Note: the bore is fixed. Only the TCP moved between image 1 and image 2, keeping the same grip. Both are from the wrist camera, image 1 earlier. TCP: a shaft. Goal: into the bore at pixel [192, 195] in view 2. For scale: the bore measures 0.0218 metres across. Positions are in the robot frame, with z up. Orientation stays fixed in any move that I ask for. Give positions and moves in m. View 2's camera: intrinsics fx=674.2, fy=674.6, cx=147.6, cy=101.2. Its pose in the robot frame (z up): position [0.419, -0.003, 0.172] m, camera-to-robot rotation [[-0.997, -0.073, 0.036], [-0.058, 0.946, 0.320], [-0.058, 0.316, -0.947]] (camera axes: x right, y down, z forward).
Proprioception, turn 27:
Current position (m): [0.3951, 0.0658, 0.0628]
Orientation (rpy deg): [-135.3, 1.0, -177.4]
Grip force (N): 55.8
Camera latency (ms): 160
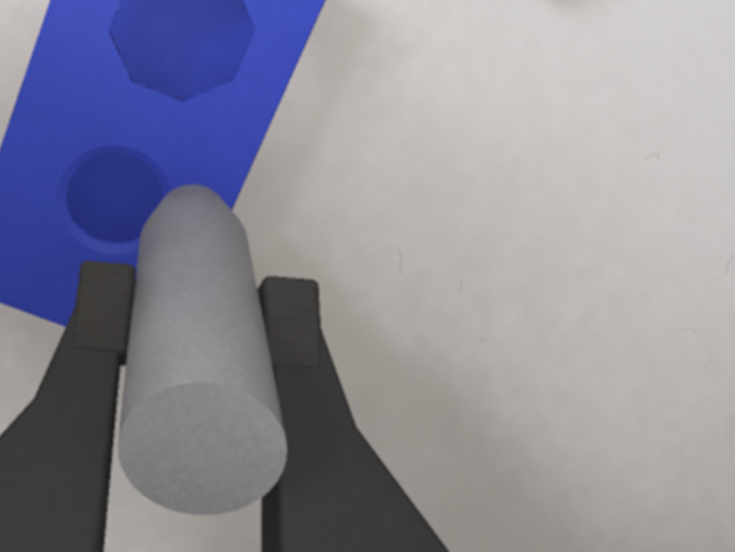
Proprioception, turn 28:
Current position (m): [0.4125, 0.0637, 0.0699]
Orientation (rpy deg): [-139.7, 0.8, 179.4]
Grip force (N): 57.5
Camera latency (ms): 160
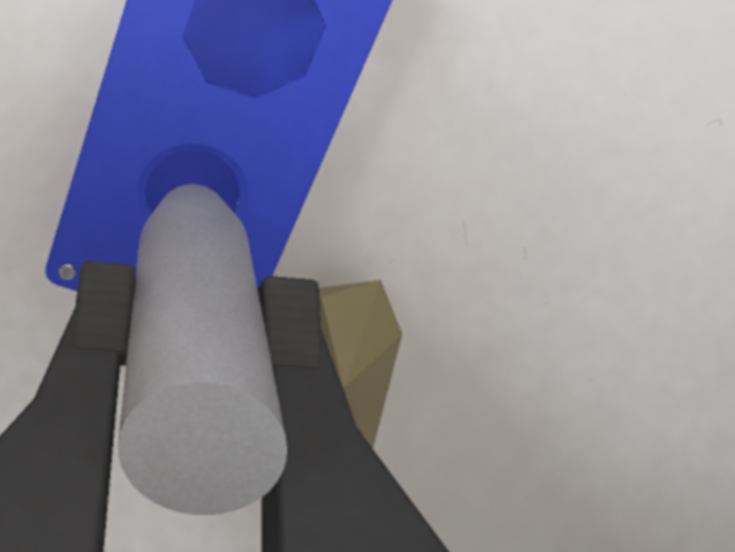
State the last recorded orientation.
[-139.7, 0.8, 179.4]

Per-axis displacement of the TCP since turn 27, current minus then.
[0.0174, -0.0021, 0.0071]

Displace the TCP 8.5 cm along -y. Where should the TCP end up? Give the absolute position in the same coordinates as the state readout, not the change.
[0.4125, -0.0213, 0.0699]
